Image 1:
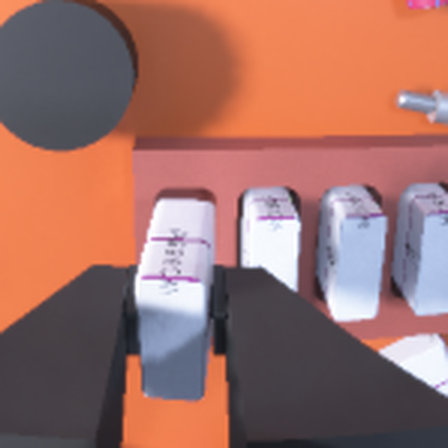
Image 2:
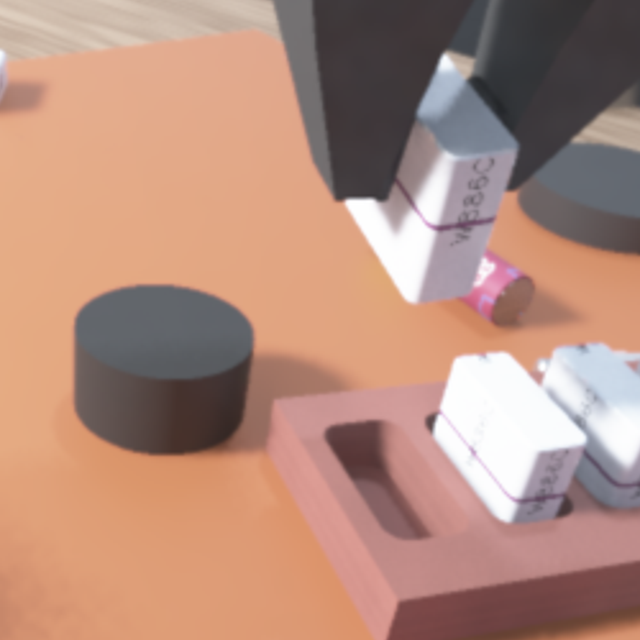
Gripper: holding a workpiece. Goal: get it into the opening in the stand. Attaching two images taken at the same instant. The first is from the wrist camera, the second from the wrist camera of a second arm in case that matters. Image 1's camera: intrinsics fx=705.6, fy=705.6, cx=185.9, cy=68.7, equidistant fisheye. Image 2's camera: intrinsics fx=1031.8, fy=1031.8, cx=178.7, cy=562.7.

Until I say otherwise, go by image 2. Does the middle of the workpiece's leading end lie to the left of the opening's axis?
Yes
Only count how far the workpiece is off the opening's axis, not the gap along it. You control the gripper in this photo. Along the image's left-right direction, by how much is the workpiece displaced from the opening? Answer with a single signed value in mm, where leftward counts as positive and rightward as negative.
+8 mm
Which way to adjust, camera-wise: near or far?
Near.
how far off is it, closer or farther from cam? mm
farther, 13 mm
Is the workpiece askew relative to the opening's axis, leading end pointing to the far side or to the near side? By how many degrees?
11° to the far side
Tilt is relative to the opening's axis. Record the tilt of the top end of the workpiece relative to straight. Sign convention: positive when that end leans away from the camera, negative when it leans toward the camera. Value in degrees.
-11°
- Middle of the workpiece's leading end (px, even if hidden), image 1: (186, 260)
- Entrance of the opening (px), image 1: (185, 249)
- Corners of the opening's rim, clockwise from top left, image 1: (152, 187), (218, 187), (216, 305), (154, 305)
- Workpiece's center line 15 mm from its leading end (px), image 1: (178, 303)
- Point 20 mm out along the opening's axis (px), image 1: (185, 282)
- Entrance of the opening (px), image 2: (392, 475)
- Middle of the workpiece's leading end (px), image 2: (406, 245)
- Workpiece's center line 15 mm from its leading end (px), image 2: (425, 168)
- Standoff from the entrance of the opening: 40 mm
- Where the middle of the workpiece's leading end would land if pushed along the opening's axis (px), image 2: (362, 429)
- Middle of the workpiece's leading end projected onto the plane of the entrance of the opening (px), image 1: (186, 197)
